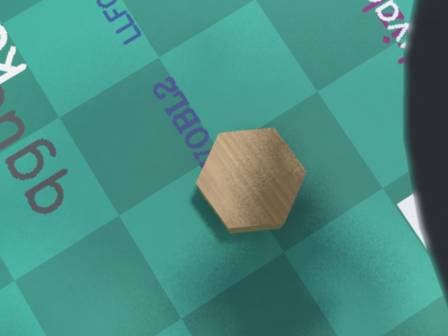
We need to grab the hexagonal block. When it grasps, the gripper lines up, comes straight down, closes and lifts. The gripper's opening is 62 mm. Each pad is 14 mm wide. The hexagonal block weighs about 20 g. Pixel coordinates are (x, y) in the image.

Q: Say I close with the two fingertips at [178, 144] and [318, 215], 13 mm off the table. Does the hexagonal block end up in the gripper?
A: Yes.
